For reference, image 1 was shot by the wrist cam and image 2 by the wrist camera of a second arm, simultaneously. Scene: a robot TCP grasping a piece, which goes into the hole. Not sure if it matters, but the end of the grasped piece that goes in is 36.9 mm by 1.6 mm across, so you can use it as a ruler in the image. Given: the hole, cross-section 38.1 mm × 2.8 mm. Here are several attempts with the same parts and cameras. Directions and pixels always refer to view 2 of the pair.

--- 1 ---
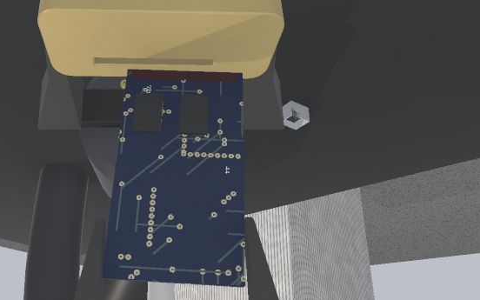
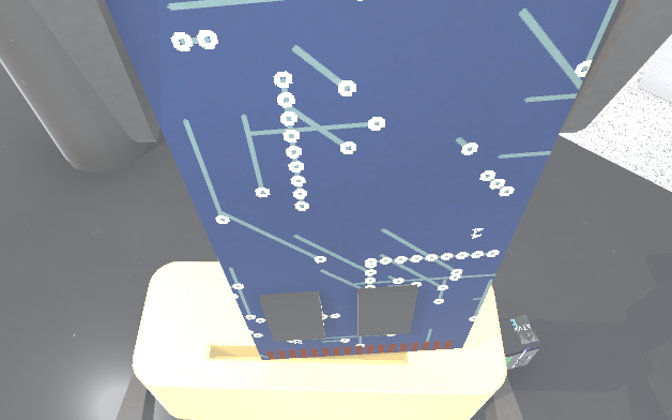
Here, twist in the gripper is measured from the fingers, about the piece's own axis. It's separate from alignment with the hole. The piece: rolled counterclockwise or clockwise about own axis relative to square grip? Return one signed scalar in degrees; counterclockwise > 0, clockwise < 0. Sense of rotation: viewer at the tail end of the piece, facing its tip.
0
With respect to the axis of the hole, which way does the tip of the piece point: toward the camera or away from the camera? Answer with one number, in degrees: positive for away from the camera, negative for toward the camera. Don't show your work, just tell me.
0
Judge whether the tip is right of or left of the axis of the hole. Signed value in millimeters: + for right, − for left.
9.8
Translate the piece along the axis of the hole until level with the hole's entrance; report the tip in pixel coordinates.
x=359, y=357
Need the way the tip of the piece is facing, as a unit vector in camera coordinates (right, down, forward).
[0.07, 0.48, 0.88]

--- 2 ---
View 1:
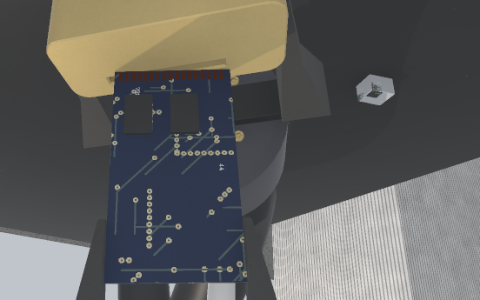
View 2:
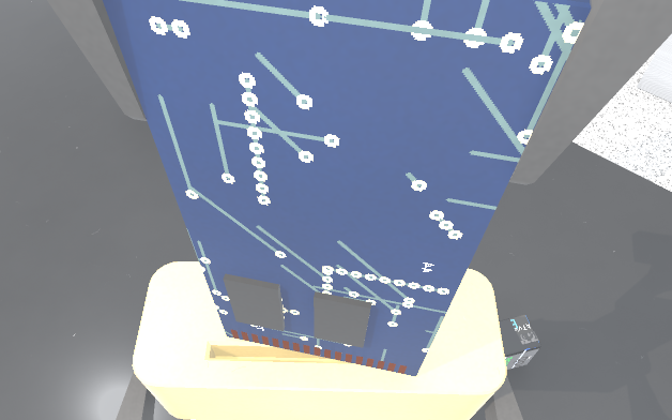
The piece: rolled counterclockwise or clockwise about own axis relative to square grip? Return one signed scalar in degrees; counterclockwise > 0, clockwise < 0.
0
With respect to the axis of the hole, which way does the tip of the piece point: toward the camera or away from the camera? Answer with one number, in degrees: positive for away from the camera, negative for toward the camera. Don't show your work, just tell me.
0
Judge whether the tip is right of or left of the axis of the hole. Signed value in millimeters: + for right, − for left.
2.3
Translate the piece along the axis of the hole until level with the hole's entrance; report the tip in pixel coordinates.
x=320, y=353
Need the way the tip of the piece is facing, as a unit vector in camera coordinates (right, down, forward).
[0.00, 0.48, 0.88]
